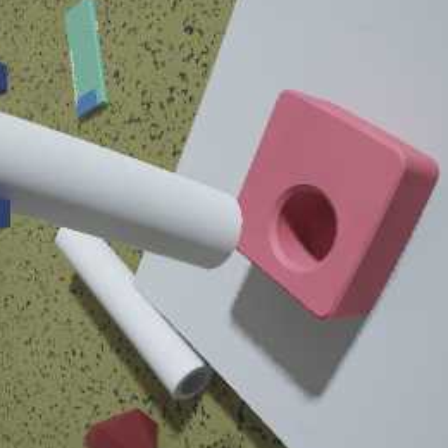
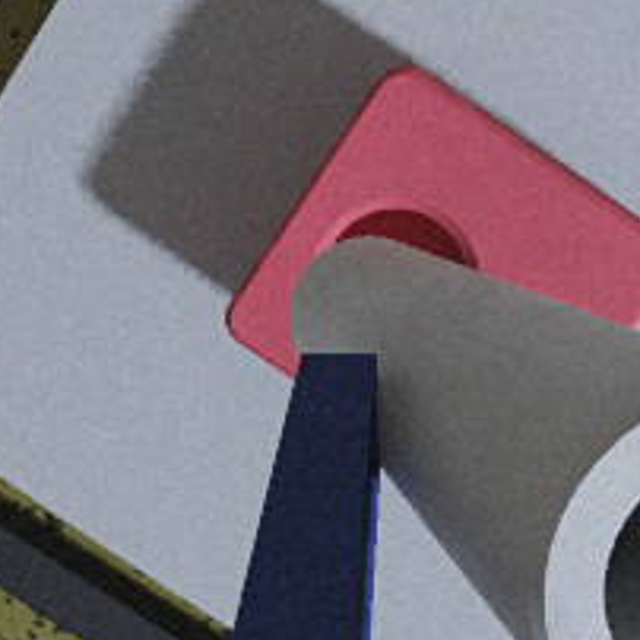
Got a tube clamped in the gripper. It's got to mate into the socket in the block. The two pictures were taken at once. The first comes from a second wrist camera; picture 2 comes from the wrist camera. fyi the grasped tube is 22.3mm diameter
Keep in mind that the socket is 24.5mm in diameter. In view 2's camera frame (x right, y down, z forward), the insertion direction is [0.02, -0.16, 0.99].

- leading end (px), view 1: (214, 231)
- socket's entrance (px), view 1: (301, 228)
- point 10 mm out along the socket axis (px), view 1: (283, 226)
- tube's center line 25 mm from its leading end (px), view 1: (145, 207)
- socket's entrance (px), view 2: (395, 282)
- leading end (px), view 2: (368, 316)
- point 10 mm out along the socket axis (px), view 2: (392, 294)
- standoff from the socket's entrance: 39 mm
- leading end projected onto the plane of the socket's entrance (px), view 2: (382, 265)
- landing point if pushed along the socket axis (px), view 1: (295, 235)
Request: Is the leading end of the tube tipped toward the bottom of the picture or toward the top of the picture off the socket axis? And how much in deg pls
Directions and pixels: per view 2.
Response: 5.3 degrees down
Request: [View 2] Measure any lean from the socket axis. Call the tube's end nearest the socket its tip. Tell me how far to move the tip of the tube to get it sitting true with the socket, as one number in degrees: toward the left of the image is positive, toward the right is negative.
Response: -13.1°
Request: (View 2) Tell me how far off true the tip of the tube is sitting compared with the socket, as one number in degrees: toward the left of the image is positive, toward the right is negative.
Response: 13.1°
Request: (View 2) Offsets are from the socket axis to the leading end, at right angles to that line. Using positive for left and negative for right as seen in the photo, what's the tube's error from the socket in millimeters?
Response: +2 mm
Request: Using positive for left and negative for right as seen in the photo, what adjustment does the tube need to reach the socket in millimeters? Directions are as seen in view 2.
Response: -2 mm
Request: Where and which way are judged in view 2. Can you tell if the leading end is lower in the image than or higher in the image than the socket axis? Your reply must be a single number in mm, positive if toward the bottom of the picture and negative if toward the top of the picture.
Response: -3
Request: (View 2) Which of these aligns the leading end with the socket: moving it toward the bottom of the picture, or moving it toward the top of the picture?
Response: down
